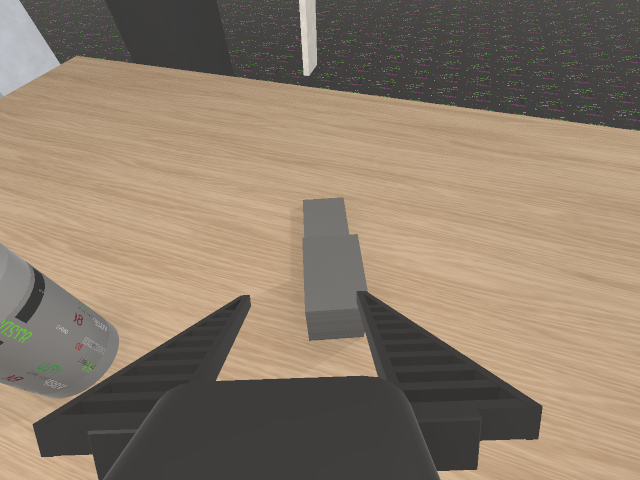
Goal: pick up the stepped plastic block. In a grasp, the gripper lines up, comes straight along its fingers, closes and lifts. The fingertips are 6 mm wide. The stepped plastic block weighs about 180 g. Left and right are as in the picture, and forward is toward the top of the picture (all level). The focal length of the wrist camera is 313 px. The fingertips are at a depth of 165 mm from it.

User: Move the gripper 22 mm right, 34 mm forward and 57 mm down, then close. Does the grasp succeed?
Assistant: Yes
